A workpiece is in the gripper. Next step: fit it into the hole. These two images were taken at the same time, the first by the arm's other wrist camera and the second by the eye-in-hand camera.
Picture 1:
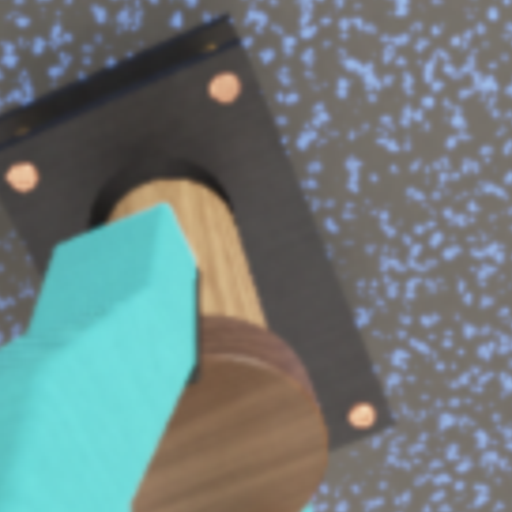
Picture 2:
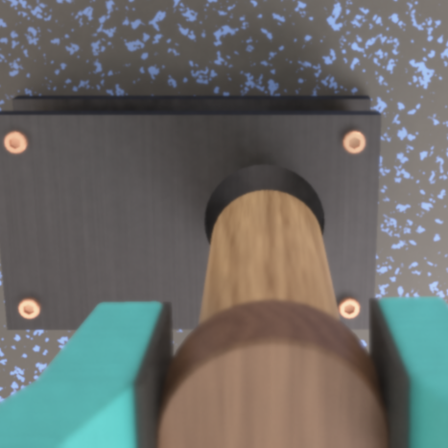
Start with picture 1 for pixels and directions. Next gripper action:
It's lined up and straight, so slide it straight in.
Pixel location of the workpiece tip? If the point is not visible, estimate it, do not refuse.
(169, 238)
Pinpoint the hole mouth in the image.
(161, 226)
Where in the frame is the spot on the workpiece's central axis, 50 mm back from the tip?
(195, 375)
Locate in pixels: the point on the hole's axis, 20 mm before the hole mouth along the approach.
(170, 272)
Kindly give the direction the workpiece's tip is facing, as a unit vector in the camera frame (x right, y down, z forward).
[-0.08, -0.47, 0.88]
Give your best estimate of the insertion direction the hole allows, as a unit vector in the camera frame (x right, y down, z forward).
[-0.08, -0.47, 0.88]
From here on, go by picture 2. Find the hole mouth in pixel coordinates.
(264, 222)
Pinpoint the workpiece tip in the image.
(266, 239)
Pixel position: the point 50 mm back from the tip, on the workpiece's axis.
(270, 358)
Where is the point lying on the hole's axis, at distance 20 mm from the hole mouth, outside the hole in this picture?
(264, 257)
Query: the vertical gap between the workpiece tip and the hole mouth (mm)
7.4 mm
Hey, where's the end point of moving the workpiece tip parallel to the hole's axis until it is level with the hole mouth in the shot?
(266, 227)
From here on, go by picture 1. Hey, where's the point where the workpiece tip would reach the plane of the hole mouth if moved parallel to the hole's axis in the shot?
(166, 222)
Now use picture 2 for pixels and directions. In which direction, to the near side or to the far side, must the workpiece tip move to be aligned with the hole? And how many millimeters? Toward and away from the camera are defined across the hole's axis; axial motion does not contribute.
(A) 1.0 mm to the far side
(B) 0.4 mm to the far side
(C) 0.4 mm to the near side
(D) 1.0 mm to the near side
D
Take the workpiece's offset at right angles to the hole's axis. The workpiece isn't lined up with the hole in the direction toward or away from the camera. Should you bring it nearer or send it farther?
Nearer
